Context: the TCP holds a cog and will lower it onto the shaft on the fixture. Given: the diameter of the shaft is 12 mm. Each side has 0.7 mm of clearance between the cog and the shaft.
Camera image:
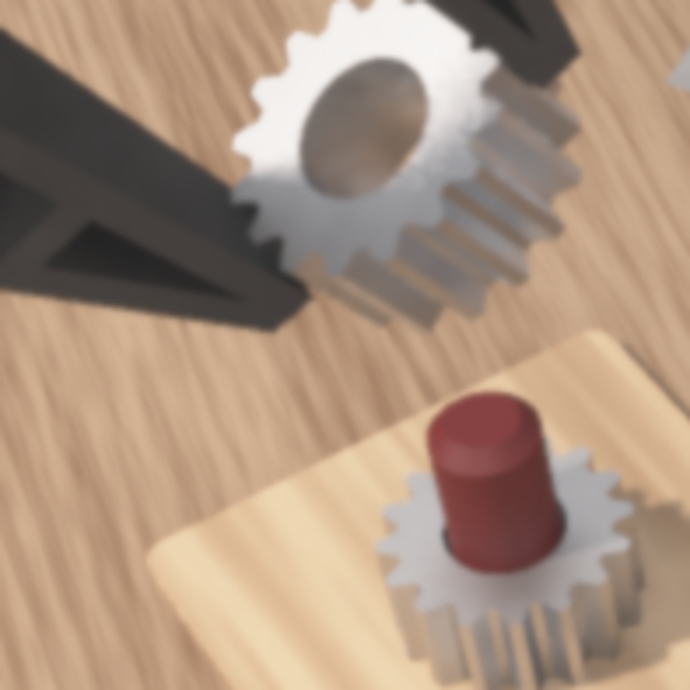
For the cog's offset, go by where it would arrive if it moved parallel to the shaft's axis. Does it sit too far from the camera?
No.
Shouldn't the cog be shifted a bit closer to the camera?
No
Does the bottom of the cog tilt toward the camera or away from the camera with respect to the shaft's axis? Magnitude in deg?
away, 14°
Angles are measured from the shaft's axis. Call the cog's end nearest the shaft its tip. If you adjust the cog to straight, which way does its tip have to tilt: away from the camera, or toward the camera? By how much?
Toward the camera, 14 degrees
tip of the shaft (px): [481, 419]
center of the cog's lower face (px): [451, 189]
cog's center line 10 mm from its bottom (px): [382, 141]
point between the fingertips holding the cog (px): [397, 149]
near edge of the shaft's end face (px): [487, 447]
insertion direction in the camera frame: [0.00, 0.67, 0.74]
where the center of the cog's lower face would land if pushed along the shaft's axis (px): [519, 509]
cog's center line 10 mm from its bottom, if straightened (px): [432, 102]
